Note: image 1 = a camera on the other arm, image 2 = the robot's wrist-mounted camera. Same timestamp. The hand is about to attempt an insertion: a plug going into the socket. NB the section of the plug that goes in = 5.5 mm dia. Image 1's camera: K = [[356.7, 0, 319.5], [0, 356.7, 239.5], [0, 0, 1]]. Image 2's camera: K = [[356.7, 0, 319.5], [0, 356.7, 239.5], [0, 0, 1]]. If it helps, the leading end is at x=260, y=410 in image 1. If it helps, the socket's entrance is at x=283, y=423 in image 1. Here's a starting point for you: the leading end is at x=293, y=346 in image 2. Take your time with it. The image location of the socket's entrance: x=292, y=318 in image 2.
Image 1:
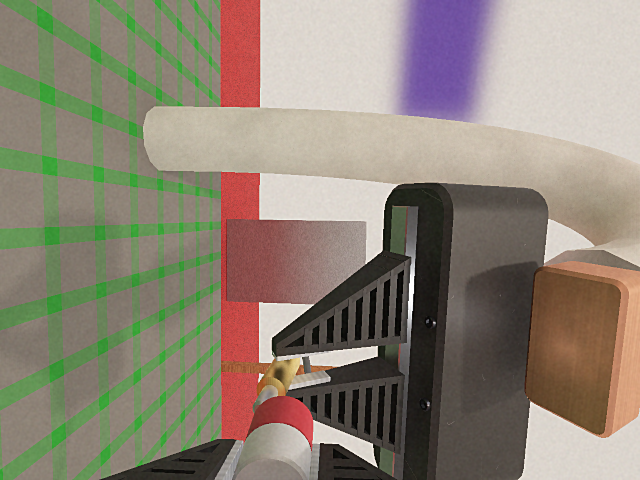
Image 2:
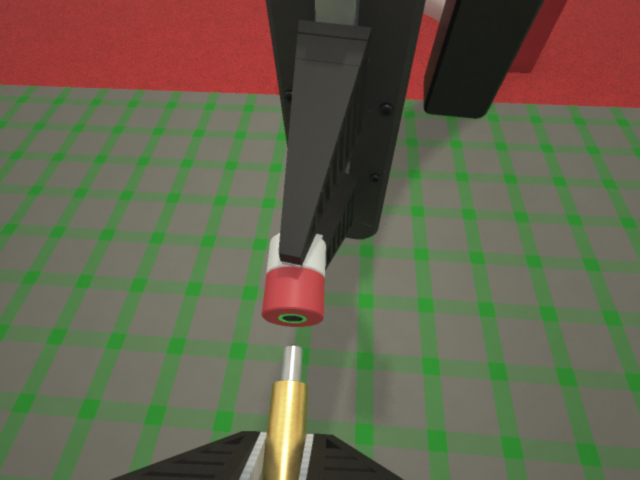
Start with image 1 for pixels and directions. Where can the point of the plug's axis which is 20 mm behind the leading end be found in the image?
x=278, y=378

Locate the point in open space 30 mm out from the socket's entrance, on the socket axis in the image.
x=292, y=373

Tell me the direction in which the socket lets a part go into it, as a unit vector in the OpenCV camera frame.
[-0.02, 0.11, -0.99]

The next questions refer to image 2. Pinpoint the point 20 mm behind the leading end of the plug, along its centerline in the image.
x=287, y=422

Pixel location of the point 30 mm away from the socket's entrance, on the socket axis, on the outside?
x=283, y=441

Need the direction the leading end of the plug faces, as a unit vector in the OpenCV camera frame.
[0.03, -0.79, 0.61]

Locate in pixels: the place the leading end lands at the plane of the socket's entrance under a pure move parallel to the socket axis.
x=294, y=326

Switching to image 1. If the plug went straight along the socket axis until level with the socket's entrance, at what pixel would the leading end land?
x=256, y=423

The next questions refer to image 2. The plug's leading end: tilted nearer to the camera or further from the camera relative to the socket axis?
further

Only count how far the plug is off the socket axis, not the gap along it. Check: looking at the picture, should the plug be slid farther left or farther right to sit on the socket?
Farther left

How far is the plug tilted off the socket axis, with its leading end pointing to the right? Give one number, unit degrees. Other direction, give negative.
0.5

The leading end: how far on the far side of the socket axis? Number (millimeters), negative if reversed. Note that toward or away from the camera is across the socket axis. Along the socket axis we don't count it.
7.6

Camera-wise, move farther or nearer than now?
Nearer
